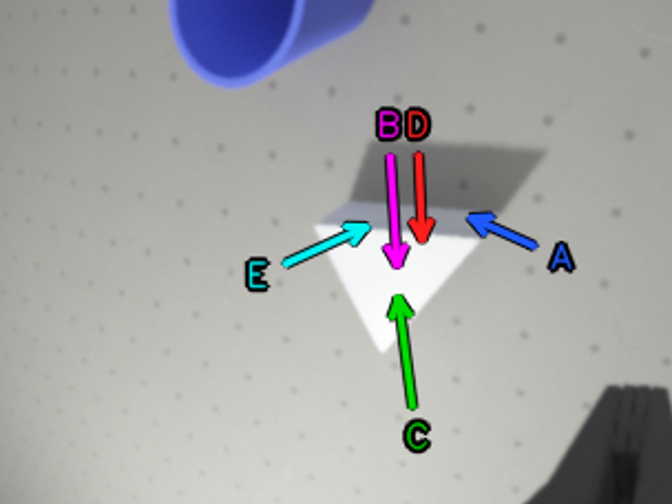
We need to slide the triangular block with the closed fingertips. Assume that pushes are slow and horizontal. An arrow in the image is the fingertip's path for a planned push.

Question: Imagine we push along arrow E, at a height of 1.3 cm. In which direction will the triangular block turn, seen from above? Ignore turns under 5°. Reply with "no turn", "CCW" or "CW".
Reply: CW
